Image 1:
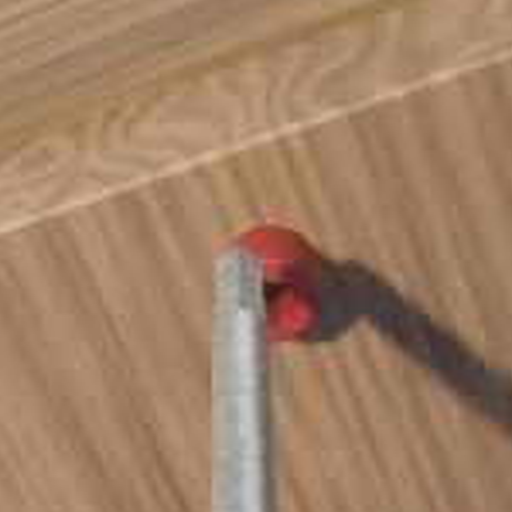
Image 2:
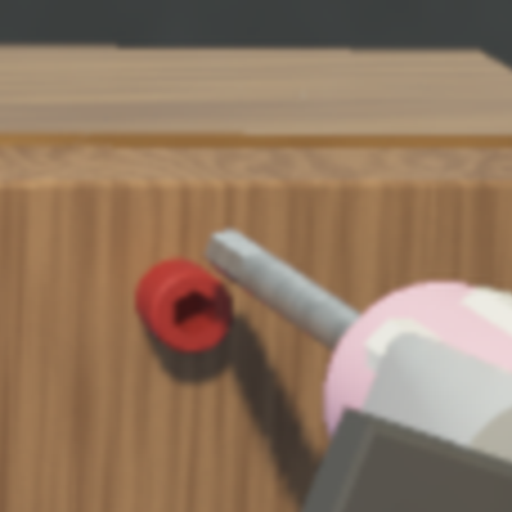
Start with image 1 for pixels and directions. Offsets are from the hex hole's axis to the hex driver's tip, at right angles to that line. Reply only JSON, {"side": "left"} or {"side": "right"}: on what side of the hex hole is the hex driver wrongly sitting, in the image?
{"side": "left"}
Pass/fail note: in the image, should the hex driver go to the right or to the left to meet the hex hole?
To the right
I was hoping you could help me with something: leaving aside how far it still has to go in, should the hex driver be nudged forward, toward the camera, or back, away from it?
back
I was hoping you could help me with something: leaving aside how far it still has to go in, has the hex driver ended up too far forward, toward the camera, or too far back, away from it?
forward
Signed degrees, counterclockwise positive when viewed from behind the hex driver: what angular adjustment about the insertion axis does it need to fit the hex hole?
+20
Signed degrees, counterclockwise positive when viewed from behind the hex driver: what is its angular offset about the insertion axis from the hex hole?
-20
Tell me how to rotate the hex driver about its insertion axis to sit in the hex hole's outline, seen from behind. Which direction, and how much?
Counterclockwise, 20 degrees
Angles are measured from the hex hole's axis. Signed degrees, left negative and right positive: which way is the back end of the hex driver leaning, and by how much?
+2°
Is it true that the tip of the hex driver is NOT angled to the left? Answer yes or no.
no
